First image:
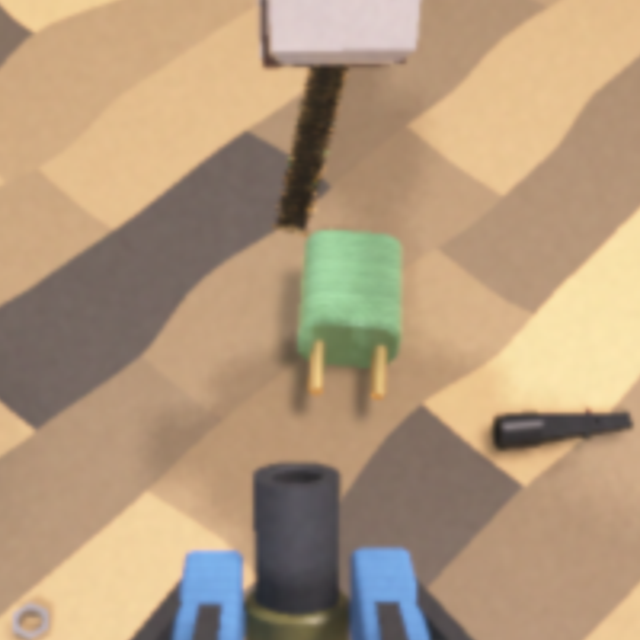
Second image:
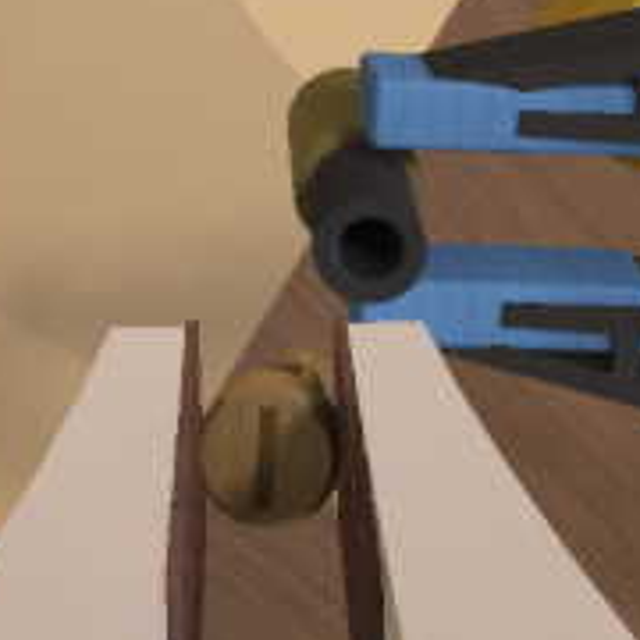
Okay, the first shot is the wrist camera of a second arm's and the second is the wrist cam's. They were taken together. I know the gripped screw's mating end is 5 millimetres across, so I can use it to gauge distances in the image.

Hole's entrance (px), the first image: (296, 474)
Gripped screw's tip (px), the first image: (290, 232)
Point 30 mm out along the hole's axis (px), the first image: (295, 225)
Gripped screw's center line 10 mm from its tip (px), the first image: (309, 146)
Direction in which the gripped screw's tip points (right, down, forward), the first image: [-0.23, 0.94, 0.26]
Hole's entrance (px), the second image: (370, 250)
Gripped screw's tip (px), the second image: (302, 379)
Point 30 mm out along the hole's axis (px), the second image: (397, 386)
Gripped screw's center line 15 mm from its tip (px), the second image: (284, 417)
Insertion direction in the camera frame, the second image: [0.04, -0.20, 0.98]
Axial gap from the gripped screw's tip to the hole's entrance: 28.5 mm
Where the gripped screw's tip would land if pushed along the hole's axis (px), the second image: (293, 252)
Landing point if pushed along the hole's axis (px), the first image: (291, 457)
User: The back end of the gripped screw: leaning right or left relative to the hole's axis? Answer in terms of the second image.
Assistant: Left
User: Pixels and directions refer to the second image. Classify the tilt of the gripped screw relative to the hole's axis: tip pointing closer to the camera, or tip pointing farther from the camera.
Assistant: Farther
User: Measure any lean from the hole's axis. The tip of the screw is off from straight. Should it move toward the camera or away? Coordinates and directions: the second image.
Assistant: toward
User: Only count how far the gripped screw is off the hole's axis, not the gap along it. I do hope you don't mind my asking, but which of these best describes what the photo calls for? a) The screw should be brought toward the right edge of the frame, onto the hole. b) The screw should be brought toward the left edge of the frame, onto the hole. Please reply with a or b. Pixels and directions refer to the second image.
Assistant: a
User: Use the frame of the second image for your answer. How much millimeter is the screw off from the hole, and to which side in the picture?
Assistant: 7.4 mm to the left
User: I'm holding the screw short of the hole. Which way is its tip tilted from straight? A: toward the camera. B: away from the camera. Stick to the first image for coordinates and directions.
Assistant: A
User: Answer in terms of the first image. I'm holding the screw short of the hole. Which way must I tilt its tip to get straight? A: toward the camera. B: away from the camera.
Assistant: B
